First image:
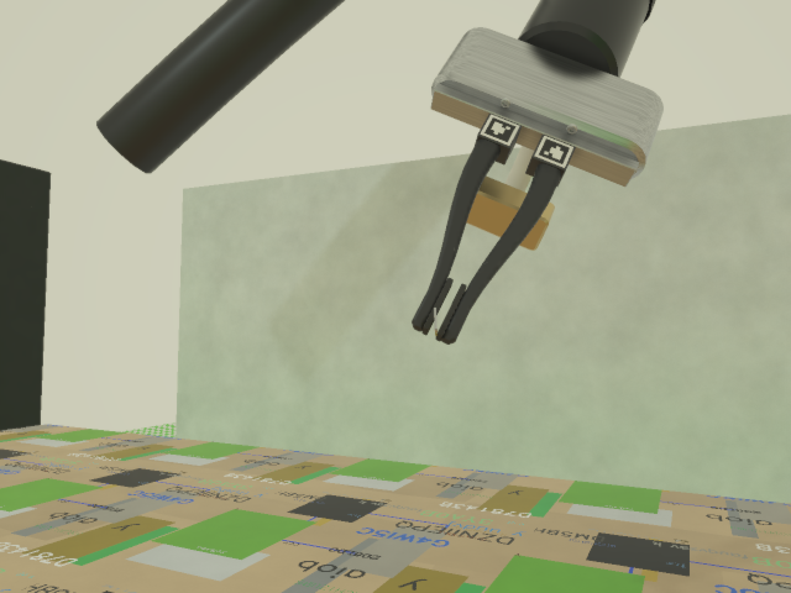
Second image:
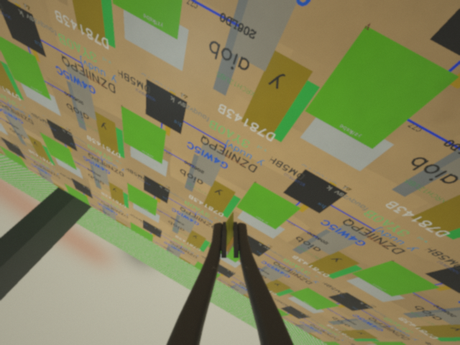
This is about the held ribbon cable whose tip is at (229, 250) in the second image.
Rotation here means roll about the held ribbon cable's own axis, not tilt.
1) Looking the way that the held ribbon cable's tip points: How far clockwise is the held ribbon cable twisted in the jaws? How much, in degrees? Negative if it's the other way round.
27
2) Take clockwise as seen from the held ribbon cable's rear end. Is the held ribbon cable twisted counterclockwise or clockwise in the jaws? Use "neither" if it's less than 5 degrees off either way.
clockwise
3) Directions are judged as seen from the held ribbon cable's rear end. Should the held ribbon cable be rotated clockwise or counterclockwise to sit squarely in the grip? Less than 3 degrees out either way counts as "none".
counterclockwise
